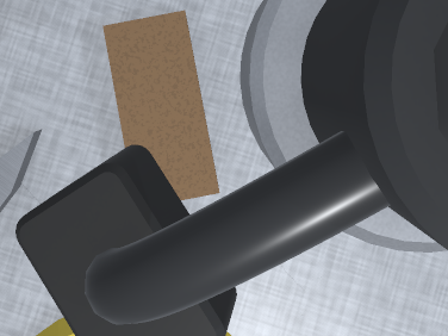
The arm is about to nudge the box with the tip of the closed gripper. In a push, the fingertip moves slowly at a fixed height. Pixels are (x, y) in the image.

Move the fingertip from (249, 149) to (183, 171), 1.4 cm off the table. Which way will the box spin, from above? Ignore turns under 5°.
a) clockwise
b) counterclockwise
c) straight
a
